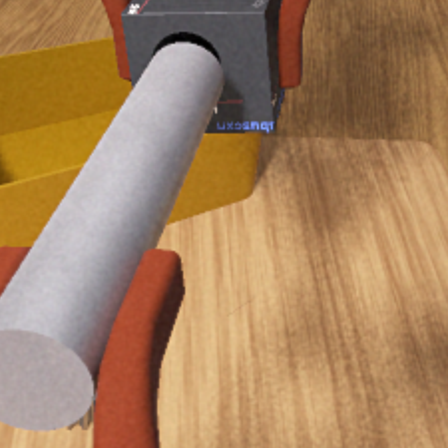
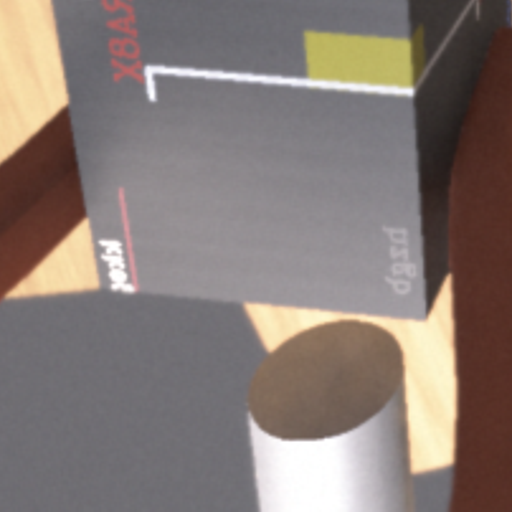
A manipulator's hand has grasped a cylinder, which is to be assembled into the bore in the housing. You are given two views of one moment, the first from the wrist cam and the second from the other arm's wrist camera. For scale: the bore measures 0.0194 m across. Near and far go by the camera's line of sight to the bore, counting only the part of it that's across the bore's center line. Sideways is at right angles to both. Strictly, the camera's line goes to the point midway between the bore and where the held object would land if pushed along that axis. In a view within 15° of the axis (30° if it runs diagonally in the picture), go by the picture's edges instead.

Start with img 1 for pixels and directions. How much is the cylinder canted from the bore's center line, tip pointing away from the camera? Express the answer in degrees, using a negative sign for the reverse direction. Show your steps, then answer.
Tip at (186, 77)
50 mm back along its center line: (127, 189)
If it were straight, that would be at (127, 189)
The difference has a component of 0.1 px away from the camera
At about 4.19 px/mm, that's 0.1 / 4.19 = 0.0 mm
Its rear end leans asin(0.0 / 50) = 0° that way
Final answer: 0
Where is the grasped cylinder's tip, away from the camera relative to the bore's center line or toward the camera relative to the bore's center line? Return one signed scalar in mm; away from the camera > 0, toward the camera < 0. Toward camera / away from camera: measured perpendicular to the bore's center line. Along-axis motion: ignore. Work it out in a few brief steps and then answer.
Img 1: tip at (186, 77), bore at (186, 64)
Img 2: tip at (327, 376), bore at (296, 214)
Let g be the gap along the axis, d the offset away from img 1's camera, and s the offset to the right in img 1
s ≈ 1.6 mm
In img 1 it looks 2.9 mm out along the axis: 0.48 g + 0.88 d - 0.01 s = 2.9
In img 2 it looks 20.4 mm out along the axis: 0.8 g - 0.61 d - 0.02 s = 20.4
Solving: g = 19.8 mm, d = -7.5 mm
Final answer: -7.5
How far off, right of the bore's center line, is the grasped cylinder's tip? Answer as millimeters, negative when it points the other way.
1.6
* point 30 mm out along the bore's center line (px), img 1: (158, 116)
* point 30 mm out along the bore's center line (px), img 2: (314, 396)
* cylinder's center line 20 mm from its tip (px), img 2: (338, 494)
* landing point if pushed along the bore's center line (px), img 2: (315, 249)
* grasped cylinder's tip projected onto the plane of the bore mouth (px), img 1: (203, 45)
